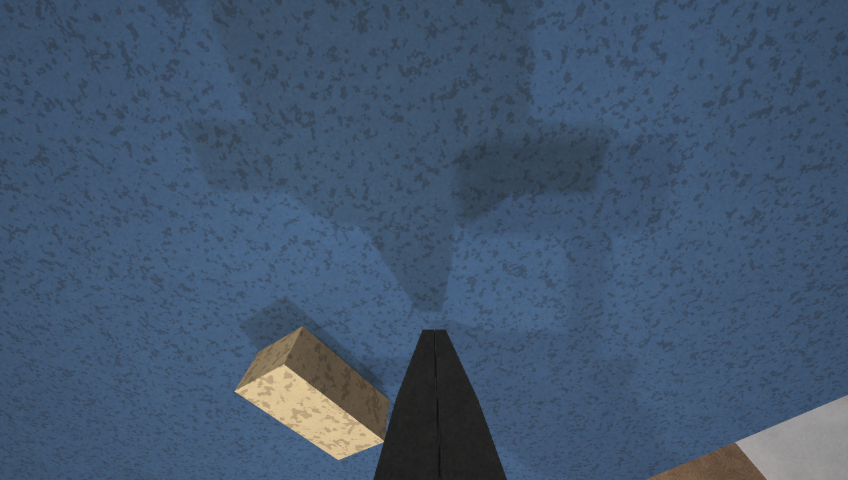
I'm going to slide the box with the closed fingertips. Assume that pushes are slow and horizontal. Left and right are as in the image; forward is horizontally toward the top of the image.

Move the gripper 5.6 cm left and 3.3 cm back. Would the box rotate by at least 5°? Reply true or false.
true
